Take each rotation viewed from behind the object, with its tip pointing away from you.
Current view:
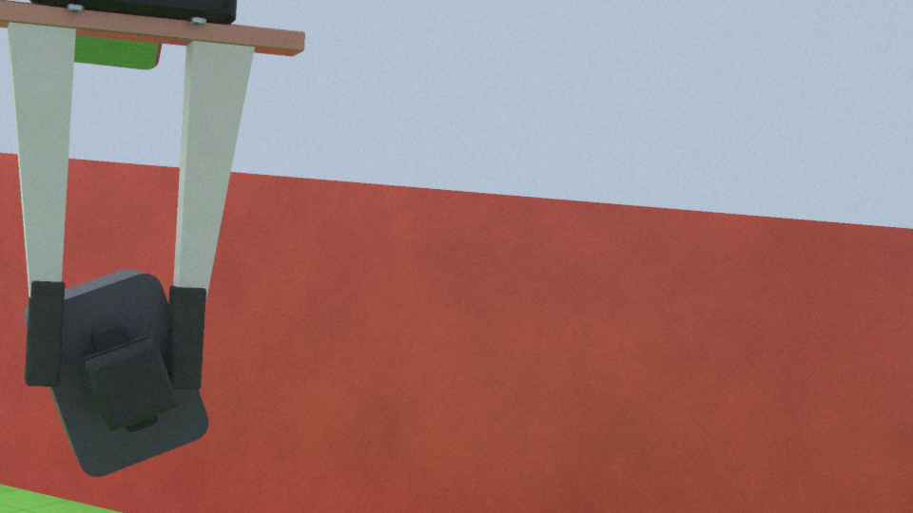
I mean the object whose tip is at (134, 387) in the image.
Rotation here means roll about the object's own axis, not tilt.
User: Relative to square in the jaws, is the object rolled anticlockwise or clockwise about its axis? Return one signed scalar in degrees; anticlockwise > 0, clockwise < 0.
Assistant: -22.1
